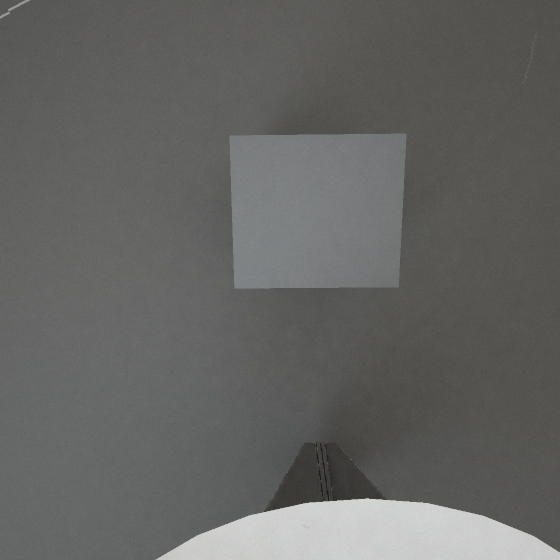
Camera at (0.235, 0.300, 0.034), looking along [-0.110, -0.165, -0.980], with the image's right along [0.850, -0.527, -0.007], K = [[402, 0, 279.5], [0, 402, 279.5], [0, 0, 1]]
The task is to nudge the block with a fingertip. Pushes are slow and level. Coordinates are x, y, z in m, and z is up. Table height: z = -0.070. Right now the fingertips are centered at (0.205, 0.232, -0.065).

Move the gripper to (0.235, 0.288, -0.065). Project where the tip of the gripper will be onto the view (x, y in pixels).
(307, 242)

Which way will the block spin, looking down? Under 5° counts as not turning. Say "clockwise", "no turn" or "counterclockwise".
no turn
